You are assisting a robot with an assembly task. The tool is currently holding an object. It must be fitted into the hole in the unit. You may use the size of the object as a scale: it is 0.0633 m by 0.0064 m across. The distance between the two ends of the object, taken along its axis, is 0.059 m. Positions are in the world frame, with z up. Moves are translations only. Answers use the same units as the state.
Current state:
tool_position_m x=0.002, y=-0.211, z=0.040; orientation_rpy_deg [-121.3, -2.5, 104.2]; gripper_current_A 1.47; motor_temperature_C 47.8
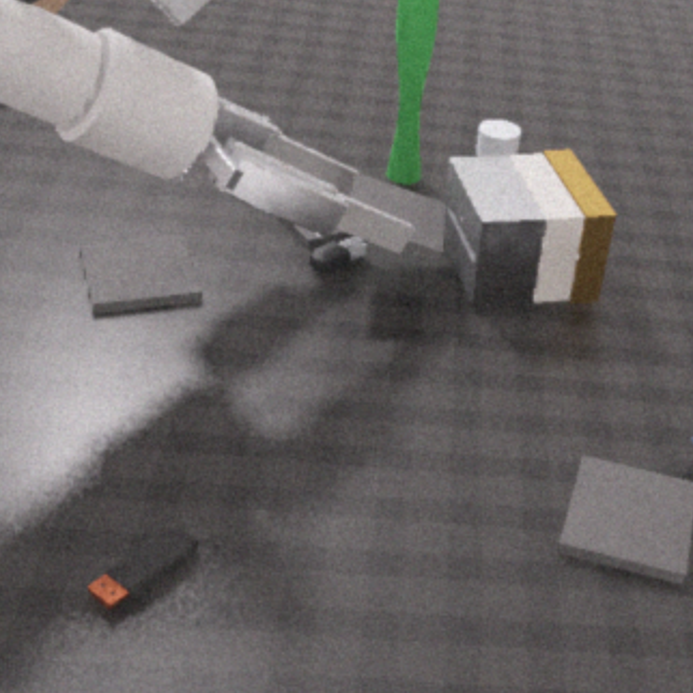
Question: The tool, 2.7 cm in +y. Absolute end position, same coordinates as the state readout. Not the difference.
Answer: x=0.002, y=-0.184, z=0.040
